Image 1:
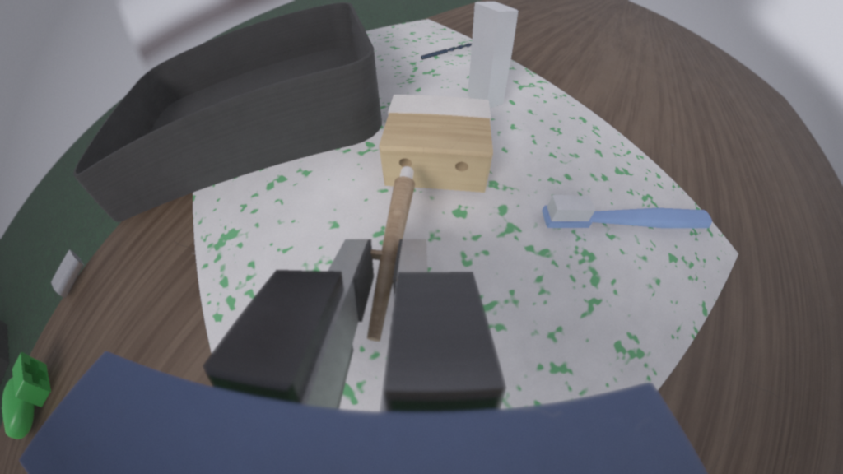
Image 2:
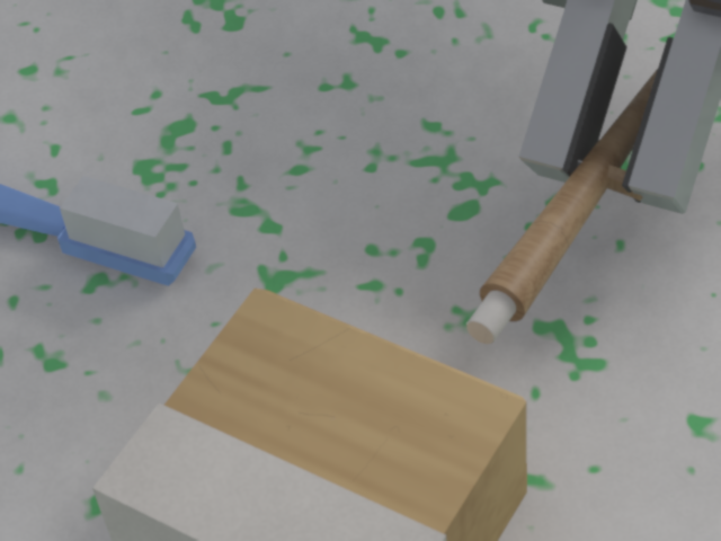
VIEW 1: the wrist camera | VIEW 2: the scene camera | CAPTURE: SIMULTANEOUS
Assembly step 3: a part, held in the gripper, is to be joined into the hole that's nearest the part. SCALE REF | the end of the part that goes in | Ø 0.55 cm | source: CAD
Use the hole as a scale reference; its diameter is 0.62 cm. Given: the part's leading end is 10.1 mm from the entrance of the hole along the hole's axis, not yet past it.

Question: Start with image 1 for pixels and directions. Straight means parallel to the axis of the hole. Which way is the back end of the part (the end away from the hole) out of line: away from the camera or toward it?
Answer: Away from the camera
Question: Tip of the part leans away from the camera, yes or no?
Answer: No
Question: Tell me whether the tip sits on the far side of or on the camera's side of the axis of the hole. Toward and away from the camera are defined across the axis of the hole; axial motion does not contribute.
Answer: Camera's side
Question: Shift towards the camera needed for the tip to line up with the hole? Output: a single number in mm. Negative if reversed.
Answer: -5
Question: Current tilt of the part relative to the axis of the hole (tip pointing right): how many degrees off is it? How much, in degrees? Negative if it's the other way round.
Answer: +1
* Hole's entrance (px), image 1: x=405, y=163
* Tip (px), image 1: x=407, y=170
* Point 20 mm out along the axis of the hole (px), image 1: x=399, y=194
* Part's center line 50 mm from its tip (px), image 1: x=385, y=274
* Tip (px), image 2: x=480, y=332
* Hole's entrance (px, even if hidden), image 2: x=465, y=398
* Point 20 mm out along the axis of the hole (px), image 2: x=520, y=314
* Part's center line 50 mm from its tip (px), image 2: x=614, y=147
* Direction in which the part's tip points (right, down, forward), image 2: [-0.53, 0.66, -0.53]
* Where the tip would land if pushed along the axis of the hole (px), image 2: x=451, y=375
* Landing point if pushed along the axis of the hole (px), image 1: x=410, y=155
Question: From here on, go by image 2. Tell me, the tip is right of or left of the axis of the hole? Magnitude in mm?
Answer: Left, 4 mm
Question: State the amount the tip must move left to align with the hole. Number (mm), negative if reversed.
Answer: -4
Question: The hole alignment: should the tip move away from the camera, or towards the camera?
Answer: Away
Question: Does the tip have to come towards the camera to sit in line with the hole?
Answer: No
